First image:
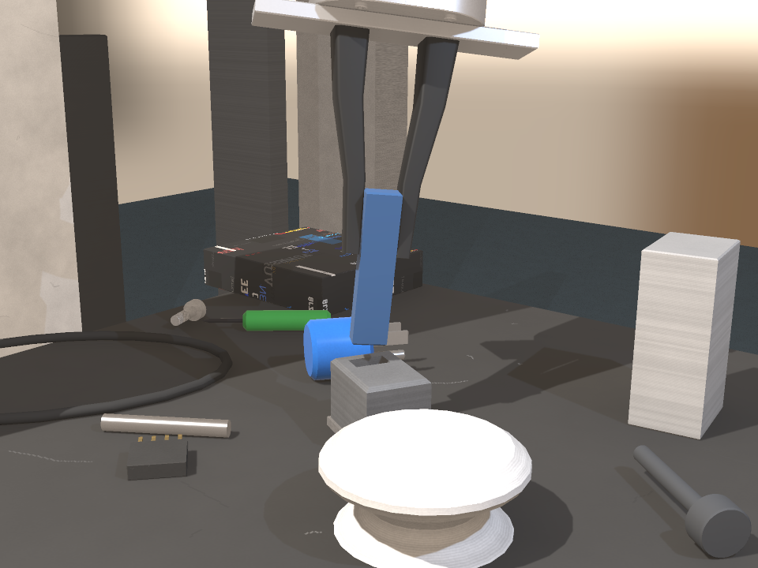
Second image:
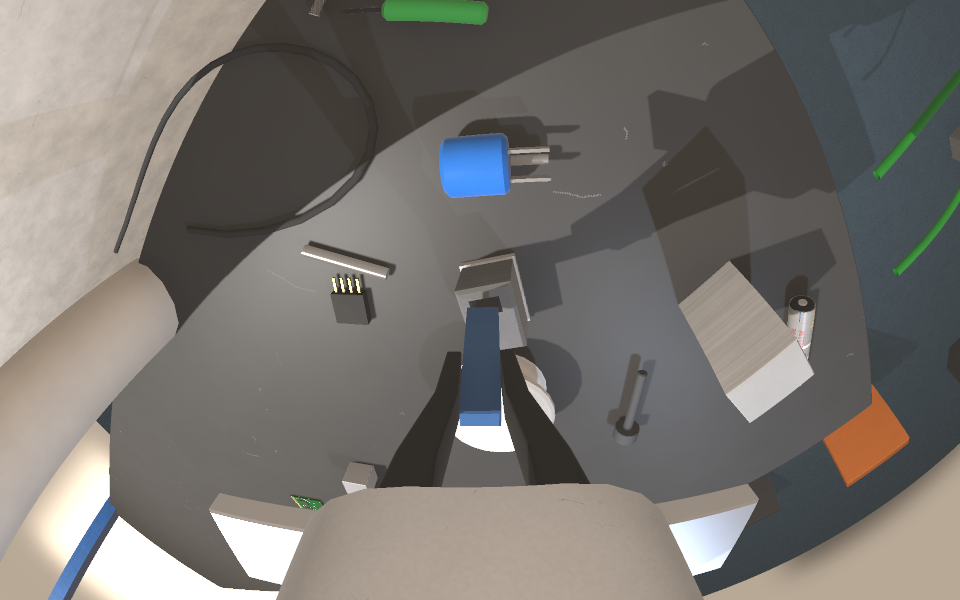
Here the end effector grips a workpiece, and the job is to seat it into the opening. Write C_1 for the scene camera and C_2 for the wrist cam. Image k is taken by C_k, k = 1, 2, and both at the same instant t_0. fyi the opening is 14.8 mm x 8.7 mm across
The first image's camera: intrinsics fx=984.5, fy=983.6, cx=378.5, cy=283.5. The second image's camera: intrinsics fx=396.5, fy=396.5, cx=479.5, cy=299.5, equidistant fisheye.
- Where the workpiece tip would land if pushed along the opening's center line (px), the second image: (484, 304)
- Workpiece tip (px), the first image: (367, 342)
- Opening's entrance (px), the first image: (369, 361)
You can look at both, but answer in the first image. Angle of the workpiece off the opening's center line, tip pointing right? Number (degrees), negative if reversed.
-5
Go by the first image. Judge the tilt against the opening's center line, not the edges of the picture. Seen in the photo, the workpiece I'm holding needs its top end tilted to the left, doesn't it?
Yes
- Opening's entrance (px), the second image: (485, 306)
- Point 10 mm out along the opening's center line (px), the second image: (483, 318)
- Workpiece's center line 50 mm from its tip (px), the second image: (480, 394)
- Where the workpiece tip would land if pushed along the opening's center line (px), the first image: (367, 360)
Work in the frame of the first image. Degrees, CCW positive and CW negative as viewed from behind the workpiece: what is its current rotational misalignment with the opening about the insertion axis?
-14°
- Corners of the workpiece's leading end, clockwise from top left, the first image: (351, 338), (381, 339), (384, 345), (353, 344)
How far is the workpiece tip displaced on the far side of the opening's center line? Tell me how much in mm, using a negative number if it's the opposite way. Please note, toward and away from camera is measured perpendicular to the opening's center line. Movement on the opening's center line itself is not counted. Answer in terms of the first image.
0.9
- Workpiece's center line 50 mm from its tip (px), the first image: (380, 221)
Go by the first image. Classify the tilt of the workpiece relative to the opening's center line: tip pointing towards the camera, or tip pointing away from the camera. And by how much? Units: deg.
Away, 1°
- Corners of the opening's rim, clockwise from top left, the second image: (468, 301), (498, 296), (503, 311), (473, 316)
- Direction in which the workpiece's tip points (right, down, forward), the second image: [0.02, -0.54, 0.84]
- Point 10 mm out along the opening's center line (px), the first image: (369, 337)
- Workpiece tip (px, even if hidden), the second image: (482, 313)
